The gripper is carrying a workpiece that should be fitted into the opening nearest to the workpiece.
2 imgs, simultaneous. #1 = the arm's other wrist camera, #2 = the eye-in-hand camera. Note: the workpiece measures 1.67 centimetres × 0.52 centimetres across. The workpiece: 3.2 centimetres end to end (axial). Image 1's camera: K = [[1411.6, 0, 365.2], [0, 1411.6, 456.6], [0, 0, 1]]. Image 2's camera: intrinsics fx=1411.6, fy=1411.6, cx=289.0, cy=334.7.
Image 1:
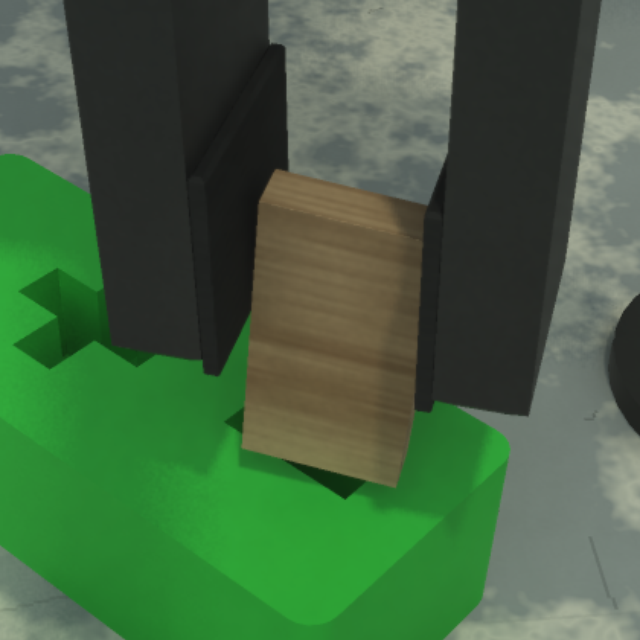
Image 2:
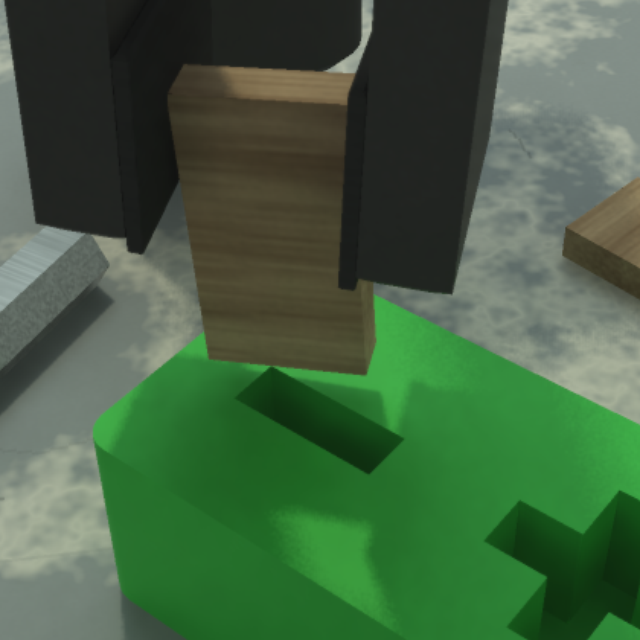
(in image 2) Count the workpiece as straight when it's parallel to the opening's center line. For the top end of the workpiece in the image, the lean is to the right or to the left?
left

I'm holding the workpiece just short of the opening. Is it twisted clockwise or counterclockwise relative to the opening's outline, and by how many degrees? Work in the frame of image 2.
Counterclockwise, 25 degrees.

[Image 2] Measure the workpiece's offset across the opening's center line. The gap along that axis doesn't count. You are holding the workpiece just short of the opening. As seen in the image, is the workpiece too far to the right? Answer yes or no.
No

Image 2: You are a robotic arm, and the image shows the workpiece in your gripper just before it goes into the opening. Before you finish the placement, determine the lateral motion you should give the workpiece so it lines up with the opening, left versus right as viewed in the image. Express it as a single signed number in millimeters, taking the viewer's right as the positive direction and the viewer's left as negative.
+2 mm

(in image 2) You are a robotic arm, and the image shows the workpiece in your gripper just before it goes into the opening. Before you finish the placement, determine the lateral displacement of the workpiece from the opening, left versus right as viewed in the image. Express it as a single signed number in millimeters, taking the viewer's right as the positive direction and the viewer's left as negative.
-2 mm

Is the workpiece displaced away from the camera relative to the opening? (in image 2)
Yes

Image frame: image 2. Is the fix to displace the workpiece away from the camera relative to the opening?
No

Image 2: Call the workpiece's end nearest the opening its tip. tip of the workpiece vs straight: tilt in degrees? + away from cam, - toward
-2°
